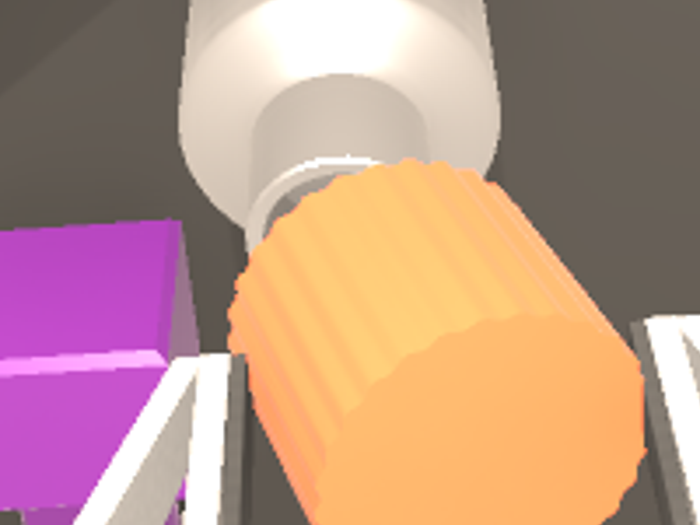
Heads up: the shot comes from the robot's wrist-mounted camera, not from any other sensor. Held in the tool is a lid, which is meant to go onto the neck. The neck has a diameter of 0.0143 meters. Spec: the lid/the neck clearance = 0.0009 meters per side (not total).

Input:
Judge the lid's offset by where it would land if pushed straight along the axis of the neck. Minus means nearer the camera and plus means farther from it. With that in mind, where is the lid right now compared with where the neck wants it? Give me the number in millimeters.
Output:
-4 mm
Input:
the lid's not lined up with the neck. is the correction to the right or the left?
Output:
to the left
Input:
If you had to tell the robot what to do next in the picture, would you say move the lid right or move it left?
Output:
I'd say move it left.
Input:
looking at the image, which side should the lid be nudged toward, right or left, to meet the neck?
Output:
left
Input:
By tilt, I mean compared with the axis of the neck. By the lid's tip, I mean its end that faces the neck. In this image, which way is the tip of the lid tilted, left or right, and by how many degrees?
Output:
Left, 19 degrees
